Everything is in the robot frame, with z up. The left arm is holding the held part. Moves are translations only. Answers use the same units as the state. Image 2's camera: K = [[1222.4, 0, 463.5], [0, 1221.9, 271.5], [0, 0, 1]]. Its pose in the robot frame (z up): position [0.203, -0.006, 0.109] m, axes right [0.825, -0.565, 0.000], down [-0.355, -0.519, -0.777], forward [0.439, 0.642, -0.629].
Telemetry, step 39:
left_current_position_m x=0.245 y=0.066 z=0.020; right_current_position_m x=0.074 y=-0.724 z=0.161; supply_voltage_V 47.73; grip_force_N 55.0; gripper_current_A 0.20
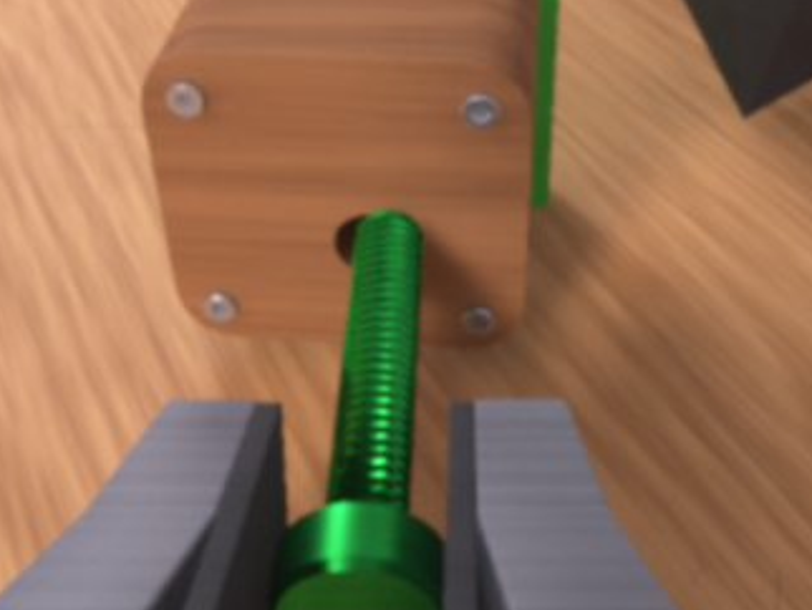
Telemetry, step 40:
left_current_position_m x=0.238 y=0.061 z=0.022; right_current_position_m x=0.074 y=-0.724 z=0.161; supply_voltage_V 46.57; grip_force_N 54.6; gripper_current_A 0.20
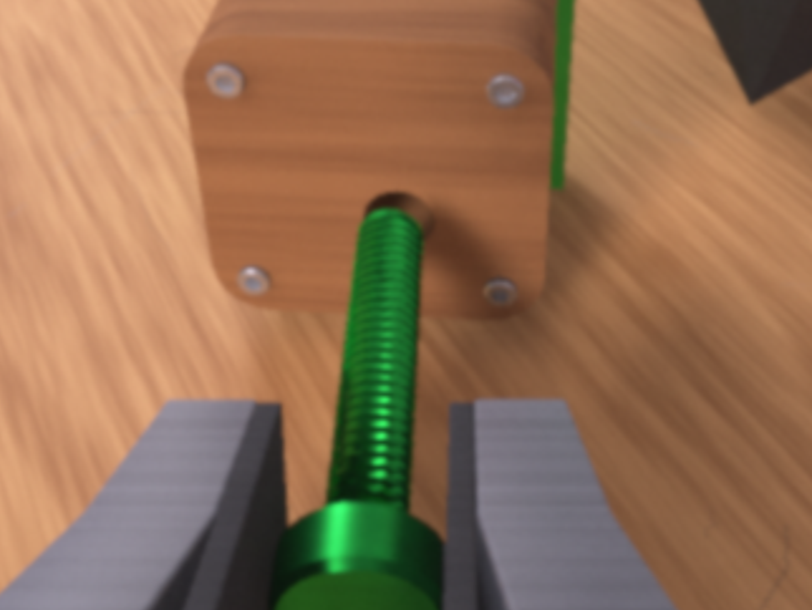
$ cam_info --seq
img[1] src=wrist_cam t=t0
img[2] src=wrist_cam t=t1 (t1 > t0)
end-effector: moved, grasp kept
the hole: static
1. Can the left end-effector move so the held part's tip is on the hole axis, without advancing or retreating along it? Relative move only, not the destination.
x=0.000 y=0.000 z=-0.004
